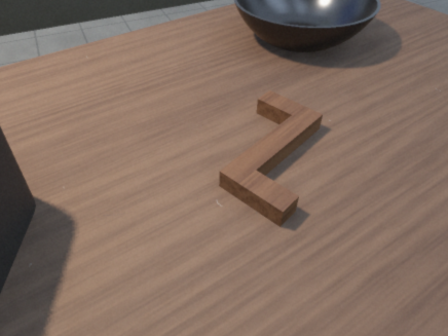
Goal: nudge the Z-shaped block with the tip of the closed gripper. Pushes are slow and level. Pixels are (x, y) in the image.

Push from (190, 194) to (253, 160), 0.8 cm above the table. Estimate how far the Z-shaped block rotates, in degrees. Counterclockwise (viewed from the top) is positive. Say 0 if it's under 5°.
0
